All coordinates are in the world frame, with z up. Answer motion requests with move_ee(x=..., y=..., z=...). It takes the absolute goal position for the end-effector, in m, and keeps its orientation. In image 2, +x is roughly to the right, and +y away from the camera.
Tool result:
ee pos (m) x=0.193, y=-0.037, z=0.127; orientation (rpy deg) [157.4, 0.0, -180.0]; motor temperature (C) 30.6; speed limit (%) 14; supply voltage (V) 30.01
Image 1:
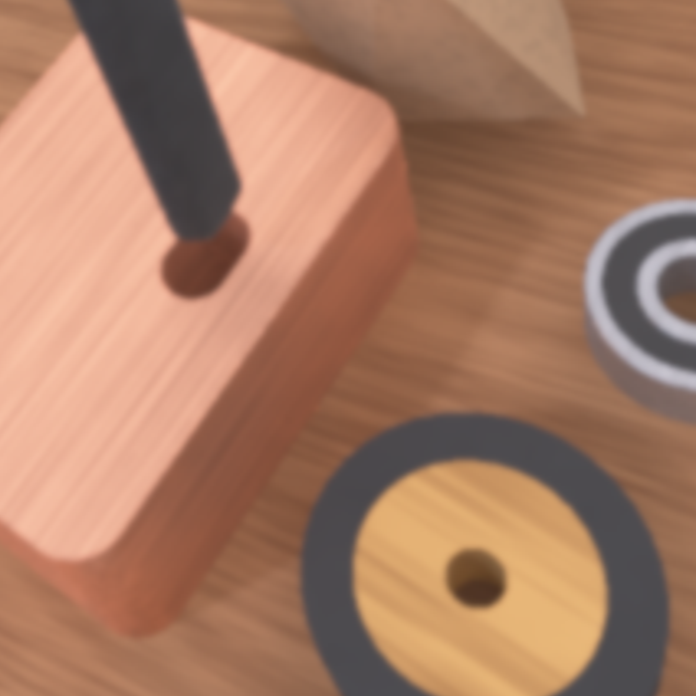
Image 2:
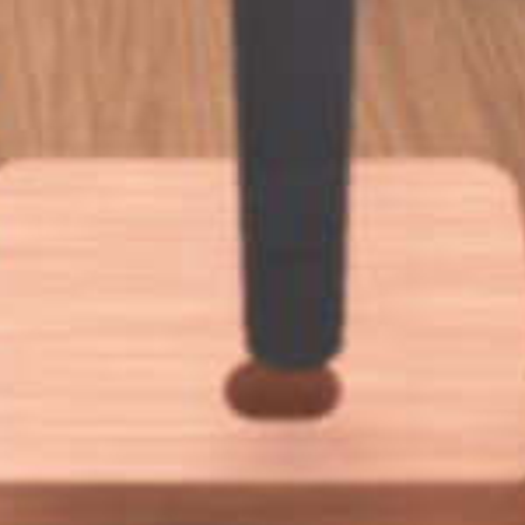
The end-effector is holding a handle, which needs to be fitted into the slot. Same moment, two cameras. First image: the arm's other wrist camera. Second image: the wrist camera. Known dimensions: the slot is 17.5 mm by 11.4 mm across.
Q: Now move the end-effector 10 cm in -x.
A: move_ee(x=0.093, y=-0.037, z=0.127)

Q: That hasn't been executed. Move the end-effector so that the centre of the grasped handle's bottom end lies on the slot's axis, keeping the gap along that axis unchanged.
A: move_ee(x=0.191, y=-0.034, z=0.127)
